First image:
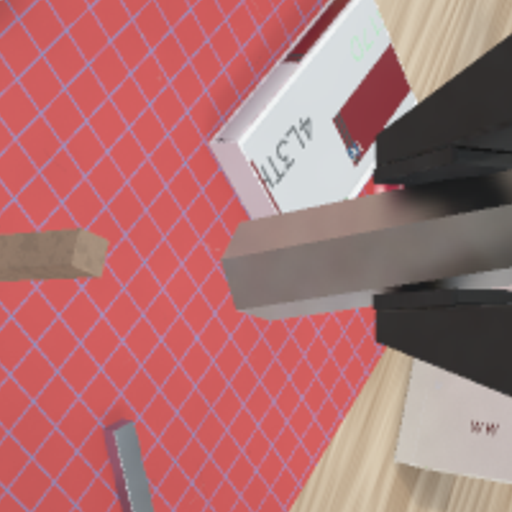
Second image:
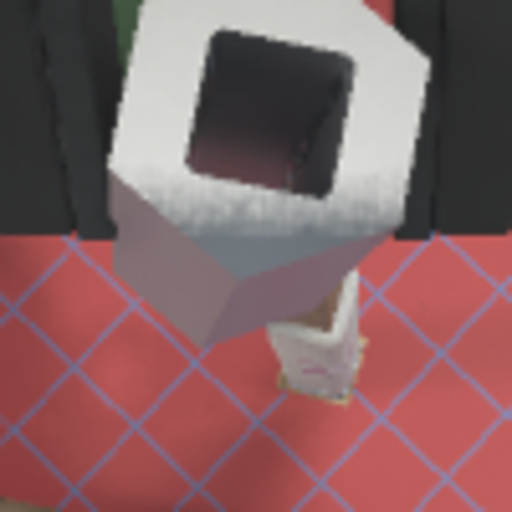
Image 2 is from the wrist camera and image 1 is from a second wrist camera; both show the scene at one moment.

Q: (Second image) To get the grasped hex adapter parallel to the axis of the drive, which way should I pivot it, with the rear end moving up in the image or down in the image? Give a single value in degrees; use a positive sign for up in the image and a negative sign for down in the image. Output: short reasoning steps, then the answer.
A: Leading end at (223,235)
30 mm back along its center line: (249,169)
If it were straight, that would be at (188,160)
The difference has a component of 9.3 px down in the image
At about 18.77 px/mm, that's 9.3 / 18.77 = 0.5 mm
Its rear end leans asin(0.5 / 30) = 1° that way, so its leading end points up in the image
Final answer: 1
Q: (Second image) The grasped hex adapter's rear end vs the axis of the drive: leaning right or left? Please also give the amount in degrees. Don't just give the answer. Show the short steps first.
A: Leading end at (223,235)
30 mm back along its center line: (249,169)
If it were straight, that would be at (188,160)
The difference has a component of 60.2 px right
At about 19.02 px/mm, that's 60.2 / 19.02 = 3.2 mm
Its rear end leans asin(3.2 / 30) = 6° that way, so its leading end points left
Final answer: right, 6°
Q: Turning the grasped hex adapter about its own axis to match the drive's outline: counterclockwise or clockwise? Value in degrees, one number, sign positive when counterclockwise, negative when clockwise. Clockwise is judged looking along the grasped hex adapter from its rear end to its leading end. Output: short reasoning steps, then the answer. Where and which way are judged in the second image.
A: Across its leading end, its midline runs from (124,216) to (321,255)
Matched to the drive, that would run from (126,208) to (319,262)
So it's rolled about 5° counterclockwise
Final answer: -5
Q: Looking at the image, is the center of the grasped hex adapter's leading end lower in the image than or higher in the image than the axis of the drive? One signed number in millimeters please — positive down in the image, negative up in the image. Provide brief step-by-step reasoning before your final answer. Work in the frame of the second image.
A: Leading end at (223,235), drive at (294,223)
Gap along the axis ≈ 29.5 mm
Pushed straight on, it lands at (245,284)
Its miss has a component of 61.5 px down in the image
Scale that way ≈ 12.52 px/mm
Offset = 61.5 / 12.52 = 4.9 mm
Final answer: 4.9
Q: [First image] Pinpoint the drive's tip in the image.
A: (90,252)
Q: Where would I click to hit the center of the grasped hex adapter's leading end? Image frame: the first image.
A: (253,272)
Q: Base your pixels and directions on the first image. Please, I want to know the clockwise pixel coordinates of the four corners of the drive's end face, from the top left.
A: (79,227), (109,240), (101,278), (71,265)
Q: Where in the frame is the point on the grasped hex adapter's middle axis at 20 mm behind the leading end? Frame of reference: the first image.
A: (365,252)
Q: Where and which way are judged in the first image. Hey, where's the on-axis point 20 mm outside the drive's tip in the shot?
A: (182,247)
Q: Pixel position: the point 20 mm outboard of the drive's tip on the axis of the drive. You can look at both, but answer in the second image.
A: (286,184)
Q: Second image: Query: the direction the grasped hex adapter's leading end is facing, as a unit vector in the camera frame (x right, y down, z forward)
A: [-0.11, 0.15, 0.98]
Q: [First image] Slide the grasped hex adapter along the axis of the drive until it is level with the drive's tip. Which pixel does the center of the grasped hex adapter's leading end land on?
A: (113,278)
